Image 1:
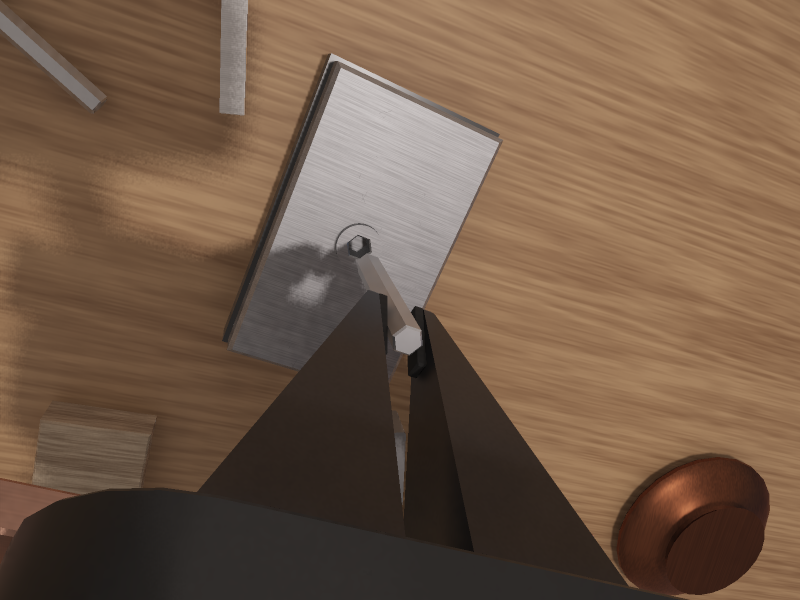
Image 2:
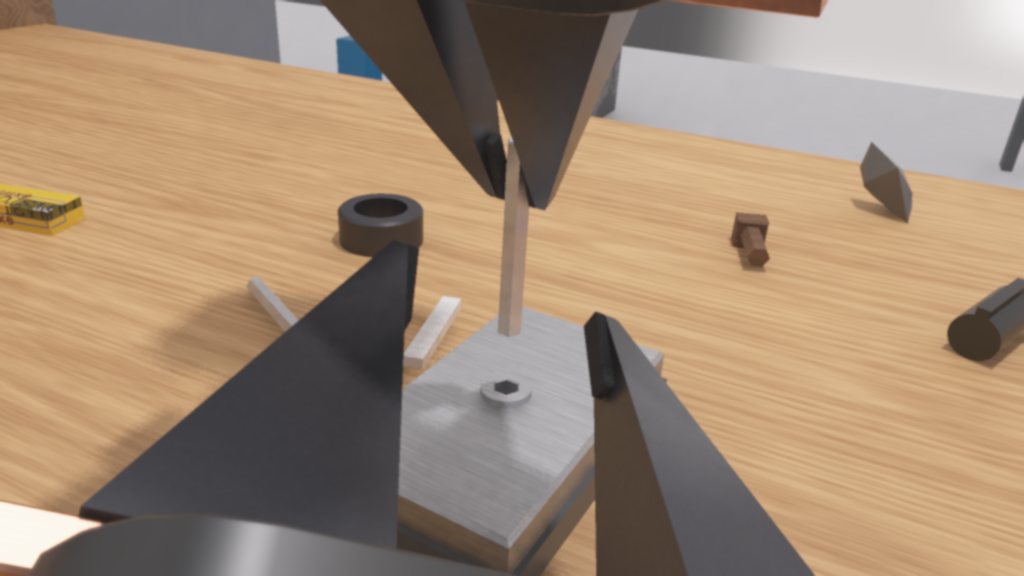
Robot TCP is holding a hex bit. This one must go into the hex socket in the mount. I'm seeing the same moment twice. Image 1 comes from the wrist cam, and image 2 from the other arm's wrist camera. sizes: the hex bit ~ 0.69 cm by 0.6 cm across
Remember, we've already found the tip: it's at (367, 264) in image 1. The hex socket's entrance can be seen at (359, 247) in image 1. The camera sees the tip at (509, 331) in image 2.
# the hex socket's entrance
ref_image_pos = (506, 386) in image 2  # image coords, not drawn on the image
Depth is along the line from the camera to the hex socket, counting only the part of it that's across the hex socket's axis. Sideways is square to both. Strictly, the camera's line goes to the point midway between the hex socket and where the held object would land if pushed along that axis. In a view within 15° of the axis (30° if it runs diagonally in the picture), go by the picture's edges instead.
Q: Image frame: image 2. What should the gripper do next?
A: It's lined up and straight, so push it straight in.
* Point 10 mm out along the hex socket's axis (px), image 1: (364, 257)
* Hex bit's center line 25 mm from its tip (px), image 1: (384, 295)
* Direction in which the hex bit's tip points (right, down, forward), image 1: [-0.21, -0.35, 0.91]
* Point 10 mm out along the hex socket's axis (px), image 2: (507, 355)
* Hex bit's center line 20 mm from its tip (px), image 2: (513, 263)
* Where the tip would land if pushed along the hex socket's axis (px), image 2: (506, 386)
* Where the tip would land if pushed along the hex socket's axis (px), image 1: (359, 247)
